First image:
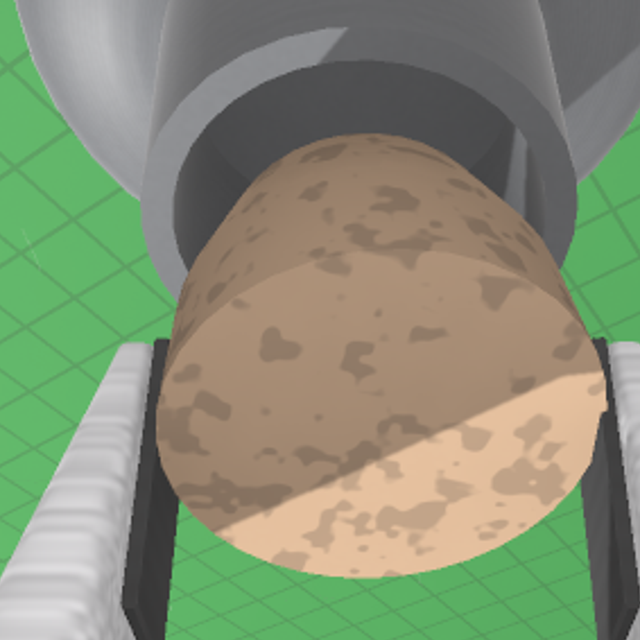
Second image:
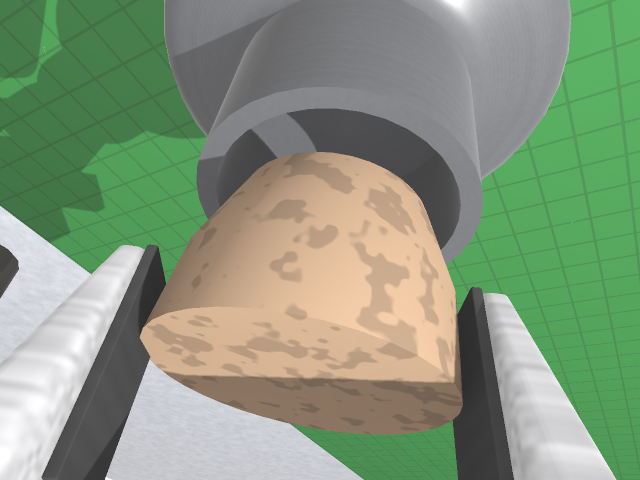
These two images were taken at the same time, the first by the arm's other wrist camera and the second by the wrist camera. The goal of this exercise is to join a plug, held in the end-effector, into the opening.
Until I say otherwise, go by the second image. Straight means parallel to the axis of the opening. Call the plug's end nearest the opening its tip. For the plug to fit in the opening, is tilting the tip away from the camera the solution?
Yes

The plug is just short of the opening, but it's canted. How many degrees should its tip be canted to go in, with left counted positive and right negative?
+3°

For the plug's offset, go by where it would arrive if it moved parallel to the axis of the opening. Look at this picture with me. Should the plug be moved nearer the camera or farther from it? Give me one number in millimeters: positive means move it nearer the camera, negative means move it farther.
-1.1 mm

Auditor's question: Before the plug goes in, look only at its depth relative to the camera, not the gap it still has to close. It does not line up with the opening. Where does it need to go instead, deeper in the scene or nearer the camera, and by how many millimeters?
Deeper in the scene, 1.1 mm
